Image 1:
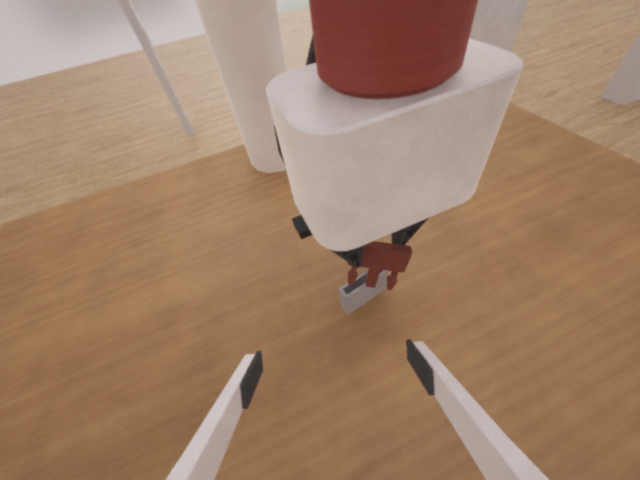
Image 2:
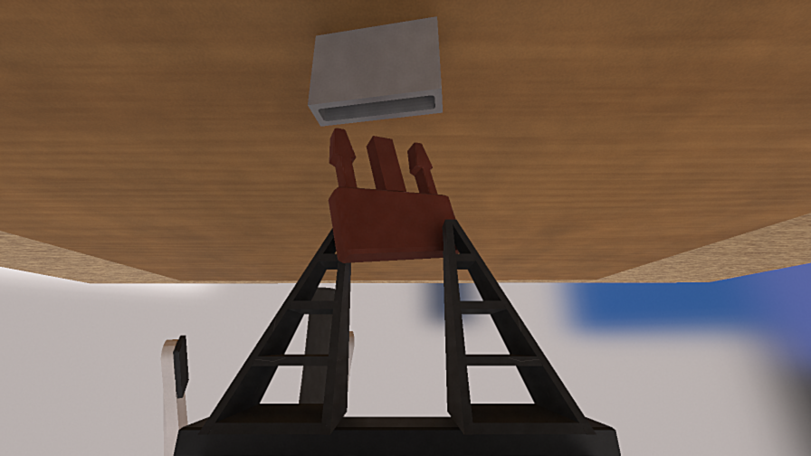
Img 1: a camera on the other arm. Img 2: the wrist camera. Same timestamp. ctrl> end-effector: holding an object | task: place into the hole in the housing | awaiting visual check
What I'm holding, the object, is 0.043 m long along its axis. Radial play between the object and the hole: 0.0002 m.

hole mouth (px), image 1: (363, 279)
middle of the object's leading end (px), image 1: (369, 284)
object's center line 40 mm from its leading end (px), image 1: (380, 248)
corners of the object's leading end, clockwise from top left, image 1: (348, 279), (391, 284), (391, 290), (348, 284)
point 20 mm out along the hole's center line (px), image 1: (363, 265)
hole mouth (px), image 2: (376, 108)
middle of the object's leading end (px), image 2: (378, 141)
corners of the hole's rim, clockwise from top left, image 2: (317, 109), (434, 94), (435, 108), (324, 121)
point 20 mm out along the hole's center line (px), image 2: (374, 161)
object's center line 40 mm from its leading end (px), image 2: (405, 246)
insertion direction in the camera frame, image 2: [0.00, -0.94, 0.34]
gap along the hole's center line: 6.0 mm
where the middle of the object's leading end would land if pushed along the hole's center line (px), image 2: (379, 127)
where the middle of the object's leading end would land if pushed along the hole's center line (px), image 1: (369, 288)

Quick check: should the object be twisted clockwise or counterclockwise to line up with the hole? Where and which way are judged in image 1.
counterclockwise

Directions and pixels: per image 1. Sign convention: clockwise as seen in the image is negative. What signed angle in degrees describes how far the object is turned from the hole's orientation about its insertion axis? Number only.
-38.8

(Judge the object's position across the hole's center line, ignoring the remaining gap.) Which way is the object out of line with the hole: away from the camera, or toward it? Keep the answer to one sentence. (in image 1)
It is out of line toward the camera.

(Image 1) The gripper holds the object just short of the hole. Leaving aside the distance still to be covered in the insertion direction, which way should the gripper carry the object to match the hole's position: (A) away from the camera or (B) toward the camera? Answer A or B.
A

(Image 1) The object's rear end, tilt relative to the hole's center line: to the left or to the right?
right

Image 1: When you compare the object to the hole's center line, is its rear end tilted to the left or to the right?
right

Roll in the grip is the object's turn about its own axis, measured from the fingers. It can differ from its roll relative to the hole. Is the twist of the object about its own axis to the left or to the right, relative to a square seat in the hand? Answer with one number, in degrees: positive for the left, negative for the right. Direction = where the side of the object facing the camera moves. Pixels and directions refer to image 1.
29.0

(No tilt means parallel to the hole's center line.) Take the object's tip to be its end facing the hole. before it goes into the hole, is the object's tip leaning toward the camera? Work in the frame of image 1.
yes

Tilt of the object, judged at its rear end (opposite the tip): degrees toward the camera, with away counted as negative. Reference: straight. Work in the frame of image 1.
-8.9°

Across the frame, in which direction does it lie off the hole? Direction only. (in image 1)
right

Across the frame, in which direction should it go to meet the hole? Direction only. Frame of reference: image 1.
left

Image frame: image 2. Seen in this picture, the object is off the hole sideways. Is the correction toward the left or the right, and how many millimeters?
Toward the left, 1.2 mm

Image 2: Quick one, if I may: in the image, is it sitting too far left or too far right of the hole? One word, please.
right

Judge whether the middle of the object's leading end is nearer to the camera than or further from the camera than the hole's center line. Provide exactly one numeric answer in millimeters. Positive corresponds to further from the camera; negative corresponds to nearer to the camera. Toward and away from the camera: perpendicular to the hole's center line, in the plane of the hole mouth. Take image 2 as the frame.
9.5

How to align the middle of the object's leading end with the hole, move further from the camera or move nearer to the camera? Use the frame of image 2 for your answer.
nearer
